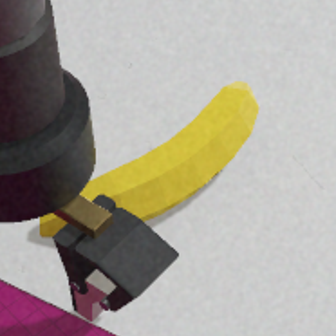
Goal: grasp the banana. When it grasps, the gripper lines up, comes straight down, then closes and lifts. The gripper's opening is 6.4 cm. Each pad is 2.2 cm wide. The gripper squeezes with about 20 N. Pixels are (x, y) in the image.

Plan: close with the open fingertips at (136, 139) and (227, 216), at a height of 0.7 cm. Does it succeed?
Yes.
